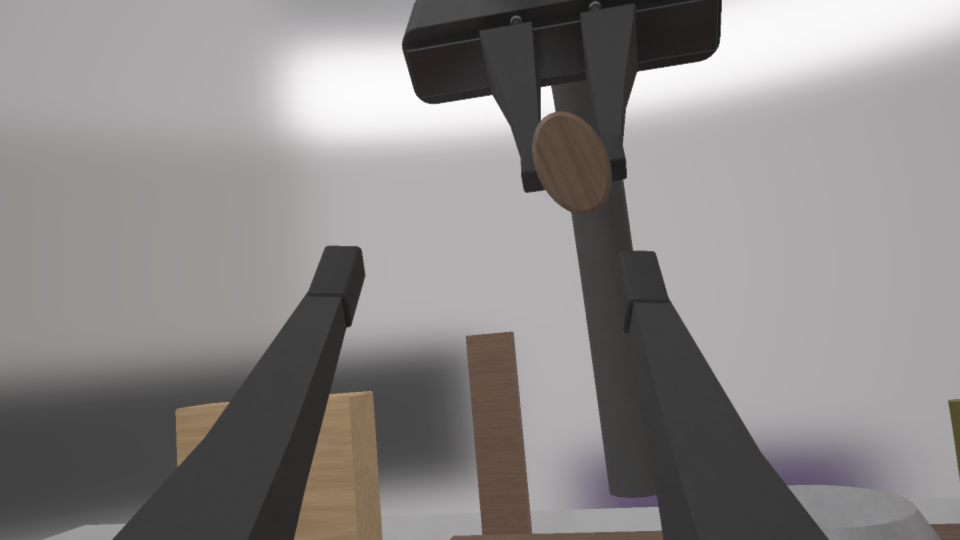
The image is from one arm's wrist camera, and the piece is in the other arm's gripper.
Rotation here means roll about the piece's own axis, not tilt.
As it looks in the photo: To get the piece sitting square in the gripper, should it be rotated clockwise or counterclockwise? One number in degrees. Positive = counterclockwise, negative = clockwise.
-17
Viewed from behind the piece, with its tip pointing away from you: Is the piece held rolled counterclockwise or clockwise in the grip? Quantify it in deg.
17° clockwise
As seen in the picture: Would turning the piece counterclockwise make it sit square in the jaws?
no
